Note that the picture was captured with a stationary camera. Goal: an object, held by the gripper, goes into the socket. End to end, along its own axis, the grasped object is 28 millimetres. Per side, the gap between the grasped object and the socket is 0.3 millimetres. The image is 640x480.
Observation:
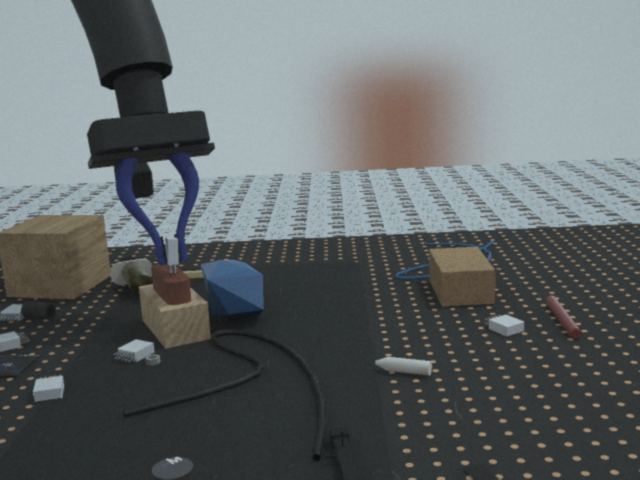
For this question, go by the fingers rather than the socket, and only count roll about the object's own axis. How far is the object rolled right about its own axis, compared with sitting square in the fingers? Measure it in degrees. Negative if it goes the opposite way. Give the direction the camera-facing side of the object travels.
-7
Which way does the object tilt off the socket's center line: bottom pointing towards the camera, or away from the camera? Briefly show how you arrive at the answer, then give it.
If it were straight, the object would be seen about 74° from end-on
It's seen about 83° from end-on
Its upper end leans 83 - 74 = 9° away from the camera, so its bottom points towards the camera
So: towards
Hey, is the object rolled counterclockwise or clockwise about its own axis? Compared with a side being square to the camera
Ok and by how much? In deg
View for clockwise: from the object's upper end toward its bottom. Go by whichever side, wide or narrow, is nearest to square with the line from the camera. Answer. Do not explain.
counterclockwise, 8 degrees
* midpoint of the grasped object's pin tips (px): (172, 271)
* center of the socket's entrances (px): (173, 276)
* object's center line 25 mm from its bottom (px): (171, 241)
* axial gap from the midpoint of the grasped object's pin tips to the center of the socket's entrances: 3.2 mm
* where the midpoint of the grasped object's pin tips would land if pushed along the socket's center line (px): (172, 275)
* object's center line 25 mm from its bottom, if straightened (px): (169, 242)
